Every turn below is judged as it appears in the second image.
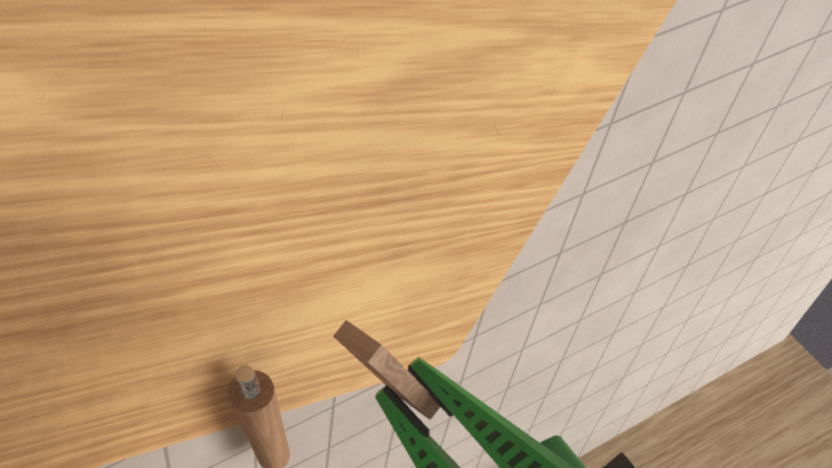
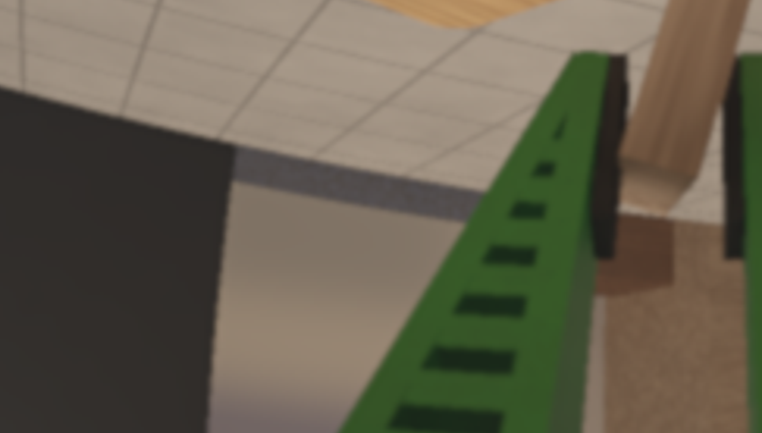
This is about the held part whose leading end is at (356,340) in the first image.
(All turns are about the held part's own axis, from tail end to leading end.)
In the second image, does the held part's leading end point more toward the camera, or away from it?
away
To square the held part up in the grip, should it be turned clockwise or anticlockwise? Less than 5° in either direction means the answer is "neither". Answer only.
anticlockwise
